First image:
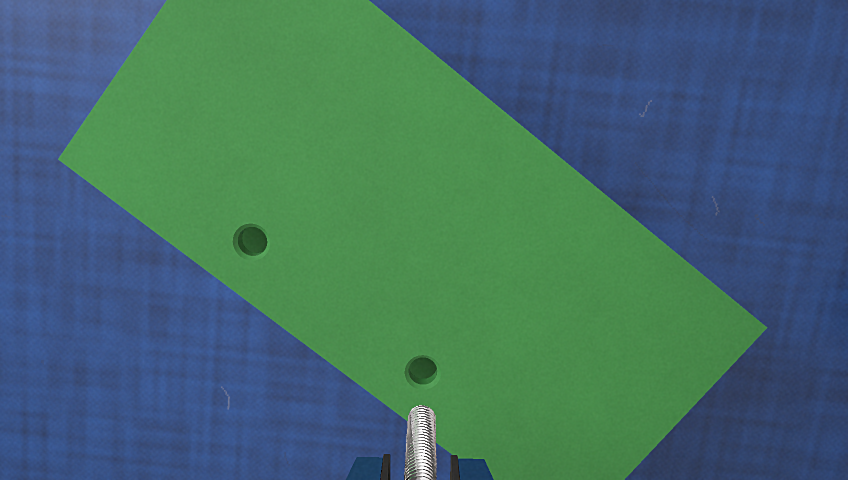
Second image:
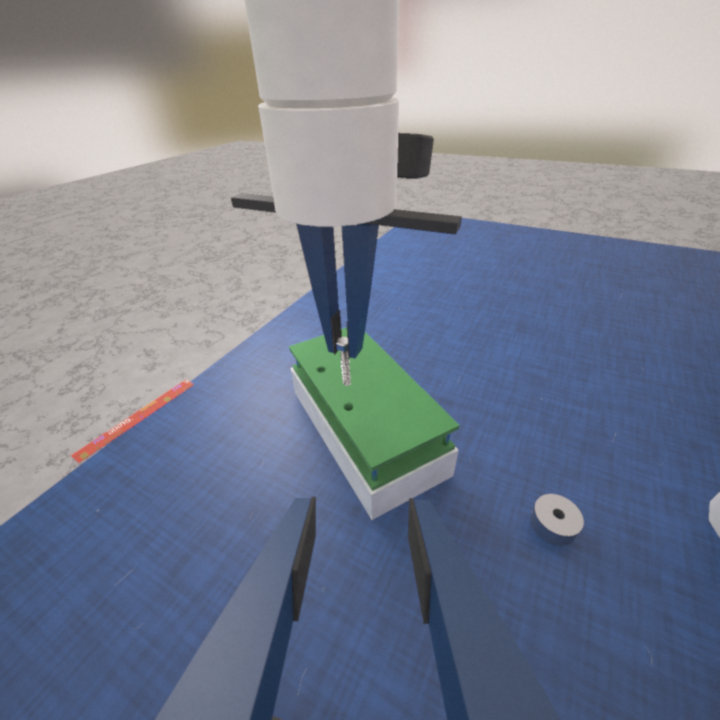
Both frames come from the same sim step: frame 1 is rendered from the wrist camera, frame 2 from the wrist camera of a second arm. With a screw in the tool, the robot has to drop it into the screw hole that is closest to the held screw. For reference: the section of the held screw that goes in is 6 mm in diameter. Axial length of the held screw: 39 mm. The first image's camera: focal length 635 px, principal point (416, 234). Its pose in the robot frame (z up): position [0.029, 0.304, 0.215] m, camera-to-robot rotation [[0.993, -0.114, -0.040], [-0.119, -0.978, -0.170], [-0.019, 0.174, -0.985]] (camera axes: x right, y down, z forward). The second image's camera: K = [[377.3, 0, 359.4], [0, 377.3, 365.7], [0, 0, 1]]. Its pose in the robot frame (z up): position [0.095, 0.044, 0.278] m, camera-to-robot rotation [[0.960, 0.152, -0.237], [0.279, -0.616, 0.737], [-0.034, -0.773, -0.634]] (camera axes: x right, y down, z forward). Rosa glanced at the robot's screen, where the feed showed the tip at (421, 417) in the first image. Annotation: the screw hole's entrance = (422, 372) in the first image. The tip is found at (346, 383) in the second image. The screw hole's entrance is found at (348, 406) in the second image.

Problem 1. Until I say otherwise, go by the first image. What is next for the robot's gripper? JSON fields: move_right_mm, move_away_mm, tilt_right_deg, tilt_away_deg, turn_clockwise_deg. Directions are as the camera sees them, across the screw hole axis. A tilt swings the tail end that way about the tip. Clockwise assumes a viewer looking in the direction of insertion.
{"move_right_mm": 0.0, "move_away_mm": 0.1, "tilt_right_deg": 0, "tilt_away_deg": 0, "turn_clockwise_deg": 0}
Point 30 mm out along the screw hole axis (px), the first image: (421, 428)
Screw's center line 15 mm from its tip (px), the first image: (420, 453)
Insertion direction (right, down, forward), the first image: [0.02, -0.17, 0.98]
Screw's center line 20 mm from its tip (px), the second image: (345, 362)
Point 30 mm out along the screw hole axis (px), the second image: (346, 378)
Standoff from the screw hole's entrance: 25 mm
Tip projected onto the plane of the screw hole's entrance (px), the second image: (348, 406)
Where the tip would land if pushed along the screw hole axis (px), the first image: (422, 372)
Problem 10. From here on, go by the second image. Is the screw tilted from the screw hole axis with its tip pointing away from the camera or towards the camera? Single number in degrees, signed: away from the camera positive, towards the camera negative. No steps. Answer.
0
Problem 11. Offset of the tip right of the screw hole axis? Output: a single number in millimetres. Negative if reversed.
0
